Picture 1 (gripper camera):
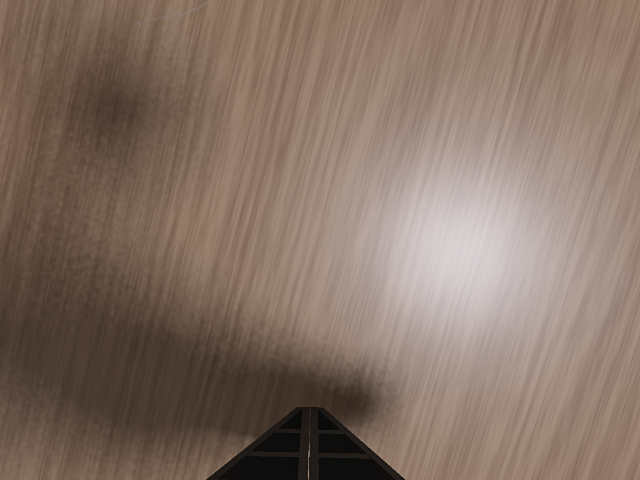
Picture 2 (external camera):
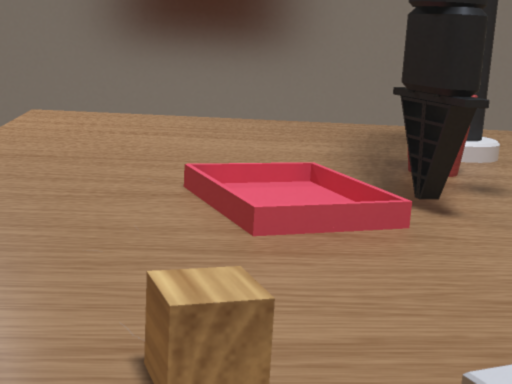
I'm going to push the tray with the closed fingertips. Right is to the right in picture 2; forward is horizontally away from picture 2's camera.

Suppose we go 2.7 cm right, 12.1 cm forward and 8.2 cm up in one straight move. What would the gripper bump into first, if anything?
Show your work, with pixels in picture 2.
Path of the gripper's tip: (426, 198) to (436, 80)
Height above the table: 0.8 cm to 9.0 cm
Nothing is in the way.
Answer: Nothing
